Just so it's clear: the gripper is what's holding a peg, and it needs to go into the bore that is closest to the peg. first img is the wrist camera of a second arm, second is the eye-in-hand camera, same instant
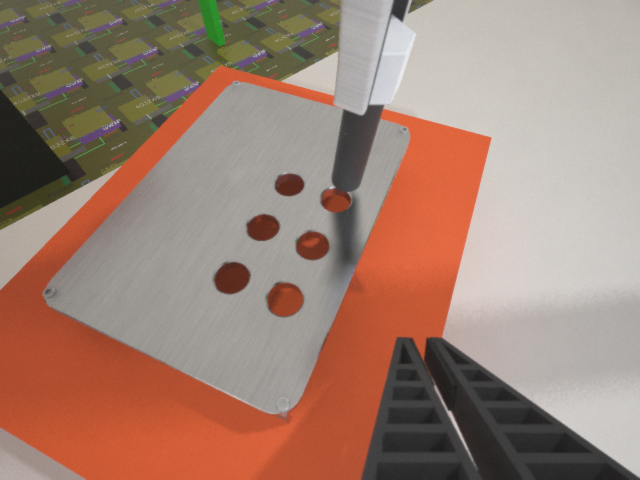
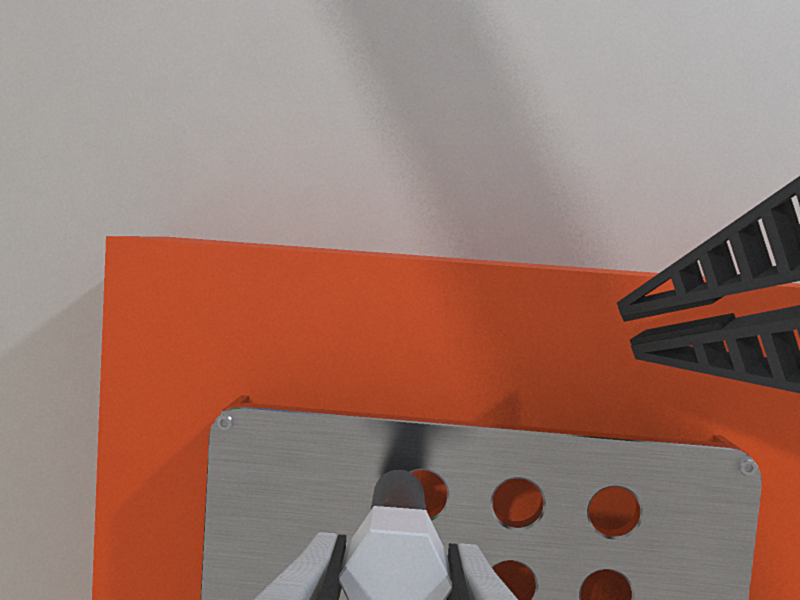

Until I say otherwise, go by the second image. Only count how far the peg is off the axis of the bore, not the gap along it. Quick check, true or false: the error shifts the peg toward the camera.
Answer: True

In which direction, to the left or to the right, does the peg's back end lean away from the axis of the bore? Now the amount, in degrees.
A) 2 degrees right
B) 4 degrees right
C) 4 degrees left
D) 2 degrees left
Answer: A

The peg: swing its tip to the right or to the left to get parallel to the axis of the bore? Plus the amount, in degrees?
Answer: right, 2 degrees

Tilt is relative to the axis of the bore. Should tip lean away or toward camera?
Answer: toward

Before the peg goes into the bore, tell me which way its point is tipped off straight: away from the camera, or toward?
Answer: Away
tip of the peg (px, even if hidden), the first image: (345, 181)
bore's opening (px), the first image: (335, 199)
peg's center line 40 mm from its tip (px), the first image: (359, 125)
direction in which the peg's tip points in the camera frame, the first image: [-0.08, 0.46, 0.88]
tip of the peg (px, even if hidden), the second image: (398, 494)
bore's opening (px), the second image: (422, 495)
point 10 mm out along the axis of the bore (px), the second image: (421, 506)
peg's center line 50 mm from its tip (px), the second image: (397, 539)
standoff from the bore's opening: 7.8 mm
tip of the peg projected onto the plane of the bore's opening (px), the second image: (400, 486)
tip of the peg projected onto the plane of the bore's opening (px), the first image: (345, 190)
